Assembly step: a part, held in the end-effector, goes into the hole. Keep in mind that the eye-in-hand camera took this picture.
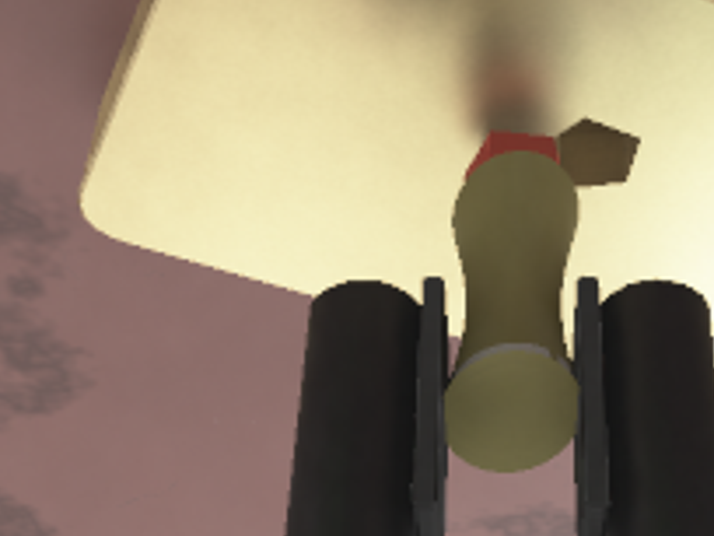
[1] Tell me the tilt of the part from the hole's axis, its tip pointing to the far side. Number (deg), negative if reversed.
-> 1.0
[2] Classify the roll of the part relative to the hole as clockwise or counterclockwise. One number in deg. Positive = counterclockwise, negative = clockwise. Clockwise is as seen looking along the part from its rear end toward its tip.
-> 20.9
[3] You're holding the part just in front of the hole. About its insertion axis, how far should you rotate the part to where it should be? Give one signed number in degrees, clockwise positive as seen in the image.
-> +20.9°
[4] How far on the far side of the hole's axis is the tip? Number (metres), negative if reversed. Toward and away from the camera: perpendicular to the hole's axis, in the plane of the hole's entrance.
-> -0.0022
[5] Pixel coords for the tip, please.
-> (516, 162)
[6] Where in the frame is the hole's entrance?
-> (590, 156)
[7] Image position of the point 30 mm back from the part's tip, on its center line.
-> (510, 402)
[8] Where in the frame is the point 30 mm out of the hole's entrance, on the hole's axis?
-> (607, 391)
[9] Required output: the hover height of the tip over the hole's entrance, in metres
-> 0.0024 m
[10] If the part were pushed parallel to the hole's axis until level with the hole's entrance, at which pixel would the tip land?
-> (516, 145)
